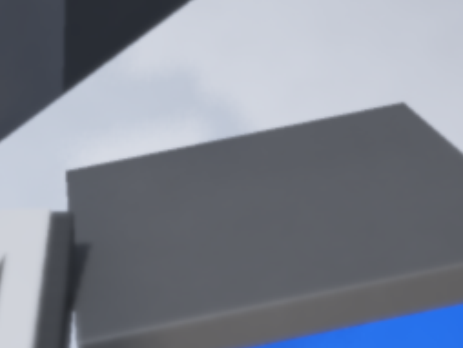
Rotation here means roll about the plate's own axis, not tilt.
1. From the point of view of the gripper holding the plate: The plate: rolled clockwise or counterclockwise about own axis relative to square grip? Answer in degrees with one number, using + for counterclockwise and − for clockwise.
10
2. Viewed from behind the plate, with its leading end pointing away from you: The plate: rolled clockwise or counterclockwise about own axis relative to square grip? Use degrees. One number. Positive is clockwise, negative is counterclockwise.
-10
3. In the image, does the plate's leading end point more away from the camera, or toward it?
away
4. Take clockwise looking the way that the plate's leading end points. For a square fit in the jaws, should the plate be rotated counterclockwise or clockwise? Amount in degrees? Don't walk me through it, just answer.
clockwise, 10 degrees
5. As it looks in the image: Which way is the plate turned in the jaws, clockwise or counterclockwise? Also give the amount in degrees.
counterclockwise, 10 degrees
